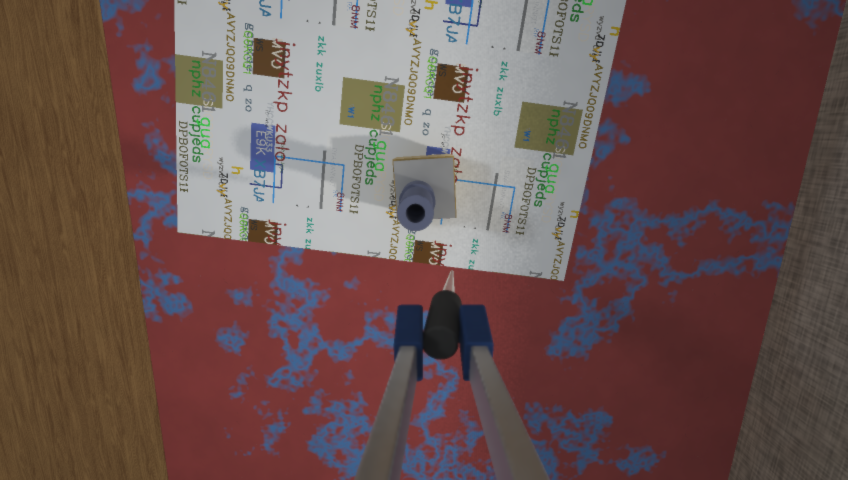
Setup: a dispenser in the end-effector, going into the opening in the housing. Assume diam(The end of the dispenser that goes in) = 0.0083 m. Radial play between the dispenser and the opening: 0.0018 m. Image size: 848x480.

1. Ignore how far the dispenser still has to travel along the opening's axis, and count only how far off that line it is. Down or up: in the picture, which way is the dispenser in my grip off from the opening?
down

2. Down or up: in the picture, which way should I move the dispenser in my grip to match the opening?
up

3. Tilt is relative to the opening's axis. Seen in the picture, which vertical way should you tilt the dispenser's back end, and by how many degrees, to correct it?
Up, 2°

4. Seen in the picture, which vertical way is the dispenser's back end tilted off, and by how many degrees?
Down, 2°

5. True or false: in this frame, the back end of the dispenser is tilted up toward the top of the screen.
False

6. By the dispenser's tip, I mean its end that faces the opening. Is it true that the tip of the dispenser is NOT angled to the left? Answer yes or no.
yes

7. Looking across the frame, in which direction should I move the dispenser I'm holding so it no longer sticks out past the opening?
To the left.
